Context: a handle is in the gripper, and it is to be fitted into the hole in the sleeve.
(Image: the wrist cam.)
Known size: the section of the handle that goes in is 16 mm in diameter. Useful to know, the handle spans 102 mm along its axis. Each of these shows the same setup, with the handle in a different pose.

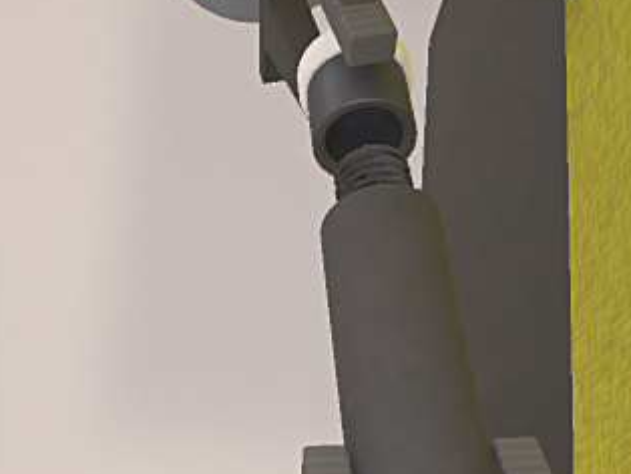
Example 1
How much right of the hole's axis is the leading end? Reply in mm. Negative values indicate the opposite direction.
0.4

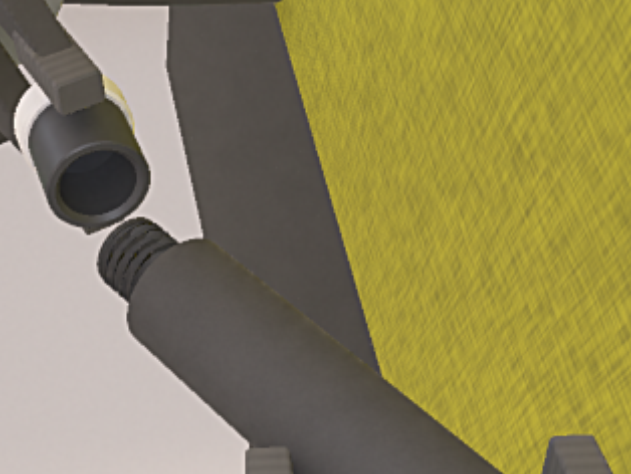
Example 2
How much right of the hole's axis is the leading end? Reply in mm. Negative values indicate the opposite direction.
0.2
